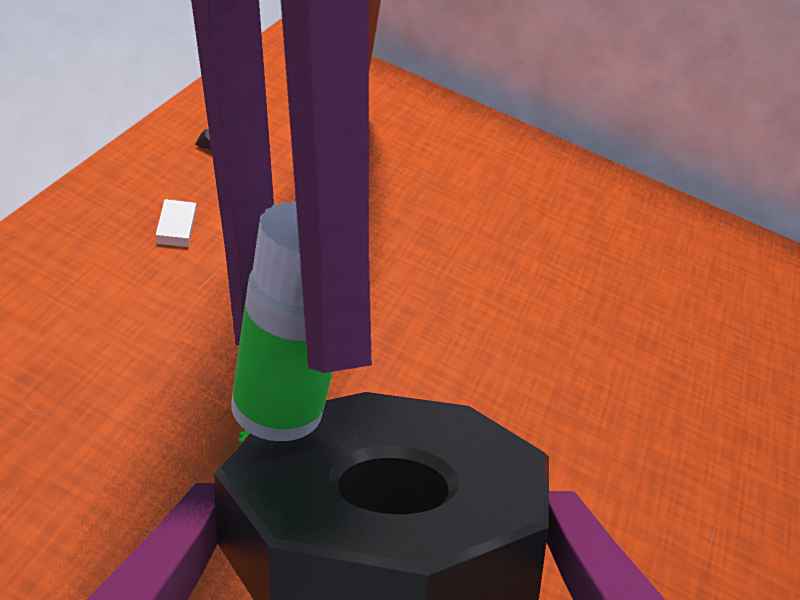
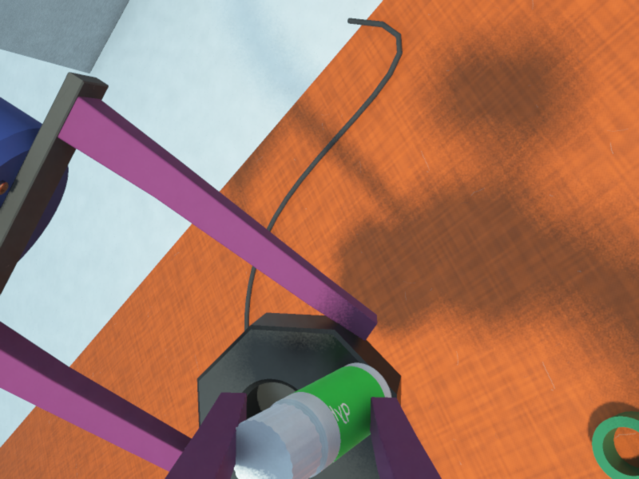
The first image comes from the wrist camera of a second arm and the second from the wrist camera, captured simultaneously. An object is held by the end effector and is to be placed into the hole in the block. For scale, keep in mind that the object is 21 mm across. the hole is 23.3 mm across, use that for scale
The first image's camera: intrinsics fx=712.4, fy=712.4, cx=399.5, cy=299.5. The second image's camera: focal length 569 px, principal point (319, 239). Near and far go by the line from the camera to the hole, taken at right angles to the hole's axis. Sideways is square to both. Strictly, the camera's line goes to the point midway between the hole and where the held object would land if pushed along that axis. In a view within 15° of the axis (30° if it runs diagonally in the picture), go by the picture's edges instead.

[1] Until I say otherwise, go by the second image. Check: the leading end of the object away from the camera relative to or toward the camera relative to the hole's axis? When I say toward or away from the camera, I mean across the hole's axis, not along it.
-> Toward
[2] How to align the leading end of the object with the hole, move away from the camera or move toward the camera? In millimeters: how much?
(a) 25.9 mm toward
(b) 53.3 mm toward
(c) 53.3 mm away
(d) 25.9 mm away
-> d
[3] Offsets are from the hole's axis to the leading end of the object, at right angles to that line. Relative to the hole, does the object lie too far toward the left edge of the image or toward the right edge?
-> It lies too far toward the right edge.
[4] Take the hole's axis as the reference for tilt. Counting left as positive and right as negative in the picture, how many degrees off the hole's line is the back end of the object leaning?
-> 19°
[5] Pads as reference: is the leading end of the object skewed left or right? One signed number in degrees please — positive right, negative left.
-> 35
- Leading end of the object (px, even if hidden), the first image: (276, 412)
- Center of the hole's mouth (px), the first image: (394, 477)
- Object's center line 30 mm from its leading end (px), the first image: (295, 312)
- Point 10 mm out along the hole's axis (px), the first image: (396, 434)
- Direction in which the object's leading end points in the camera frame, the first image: [-0.23, 0.79, 0.57]
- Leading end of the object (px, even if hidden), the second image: (365, 394)
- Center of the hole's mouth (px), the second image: (273, 417)
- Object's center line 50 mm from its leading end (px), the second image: (262, 458)
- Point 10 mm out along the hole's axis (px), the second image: (264, 431)
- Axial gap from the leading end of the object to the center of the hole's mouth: 3.9 mm
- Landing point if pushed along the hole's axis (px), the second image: (366, 389)
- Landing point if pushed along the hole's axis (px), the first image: (276, 427)
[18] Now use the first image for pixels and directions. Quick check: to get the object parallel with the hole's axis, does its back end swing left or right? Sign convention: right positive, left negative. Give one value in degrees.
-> -9
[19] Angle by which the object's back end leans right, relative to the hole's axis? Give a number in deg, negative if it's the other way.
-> 9
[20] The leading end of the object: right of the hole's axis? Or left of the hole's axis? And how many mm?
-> Left, 26.4 mm
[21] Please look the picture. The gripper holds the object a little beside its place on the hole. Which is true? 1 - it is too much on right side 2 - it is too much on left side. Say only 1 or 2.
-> 2
